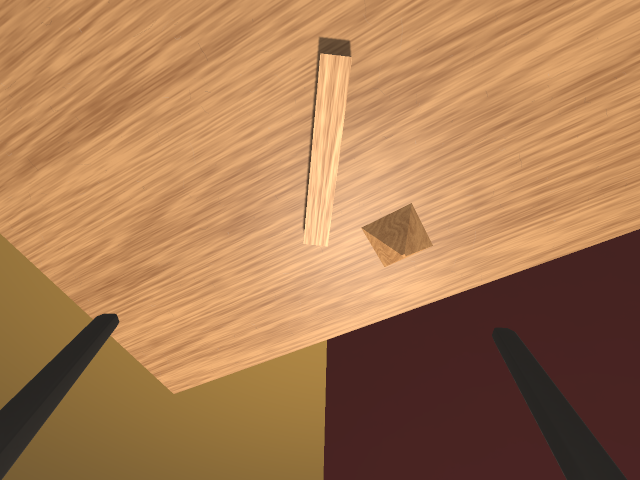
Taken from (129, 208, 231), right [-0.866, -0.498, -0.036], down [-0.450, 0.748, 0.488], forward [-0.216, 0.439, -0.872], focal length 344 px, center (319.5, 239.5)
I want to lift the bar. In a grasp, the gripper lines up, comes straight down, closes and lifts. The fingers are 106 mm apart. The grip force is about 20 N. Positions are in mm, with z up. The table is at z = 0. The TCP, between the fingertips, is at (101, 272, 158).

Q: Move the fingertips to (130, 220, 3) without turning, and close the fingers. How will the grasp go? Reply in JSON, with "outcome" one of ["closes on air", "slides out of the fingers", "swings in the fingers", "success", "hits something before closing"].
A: {"outcome": "success"}

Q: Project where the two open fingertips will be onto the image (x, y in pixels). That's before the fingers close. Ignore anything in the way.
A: (232, 64) and (412, 67)

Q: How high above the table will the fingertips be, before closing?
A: 3 mm

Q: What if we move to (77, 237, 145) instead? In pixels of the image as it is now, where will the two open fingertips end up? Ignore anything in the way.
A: (252, 245) and (627, 256)

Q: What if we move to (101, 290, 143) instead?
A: (128, 324) and (436, 336)

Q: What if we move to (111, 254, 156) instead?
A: (98, 257) and (509, 270)

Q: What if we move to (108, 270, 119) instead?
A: (157, 239) and (439, 248)
